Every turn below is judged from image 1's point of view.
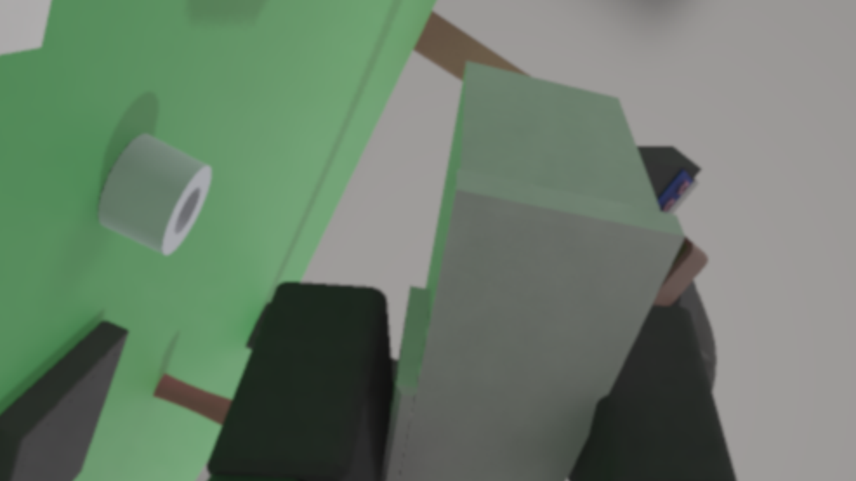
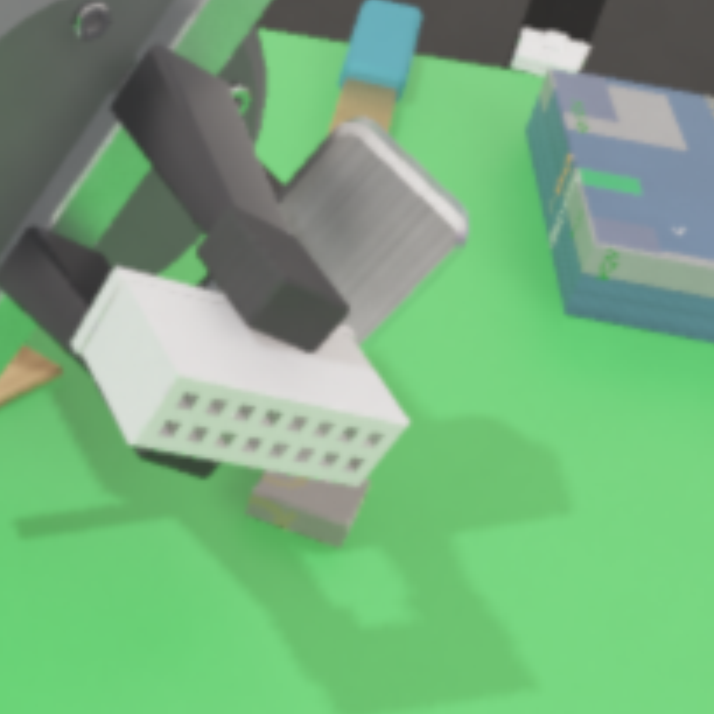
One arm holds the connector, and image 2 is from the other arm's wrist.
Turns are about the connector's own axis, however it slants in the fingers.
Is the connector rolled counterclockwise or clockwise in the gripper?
clockwise
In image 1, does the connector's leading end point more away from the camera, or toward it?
away
